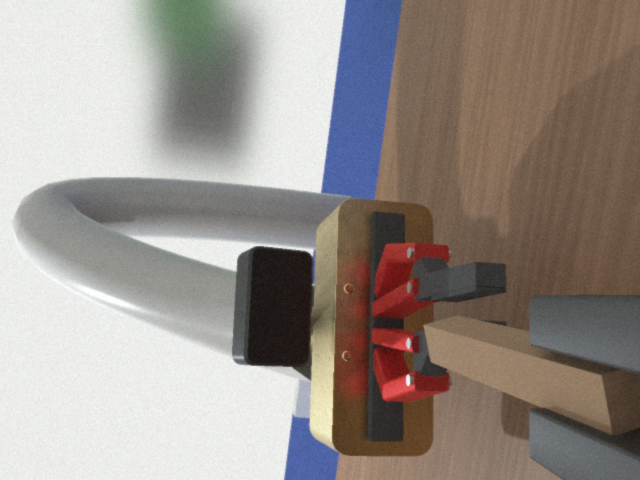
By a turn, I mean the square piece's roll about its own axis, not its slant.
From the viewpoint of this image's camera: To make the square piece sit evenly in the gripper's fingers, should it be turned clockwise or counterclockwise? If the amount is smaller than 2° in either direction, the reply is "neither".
Clockwise
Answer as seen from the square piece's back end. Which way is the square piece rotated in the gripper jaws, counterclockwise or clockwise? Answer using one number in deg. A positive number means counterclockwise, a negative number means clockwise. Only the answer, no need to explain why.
12
